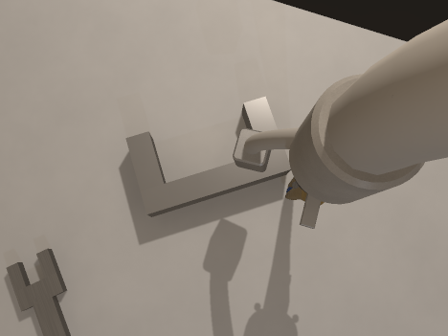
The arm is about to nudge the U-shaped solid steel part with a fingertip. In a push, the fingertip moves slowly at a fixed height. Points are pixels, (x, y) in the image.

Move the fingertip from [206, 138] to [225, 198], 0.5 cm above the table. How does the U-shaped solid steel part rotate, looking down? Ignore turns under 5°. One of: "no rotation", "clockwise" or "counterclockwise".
clockwise
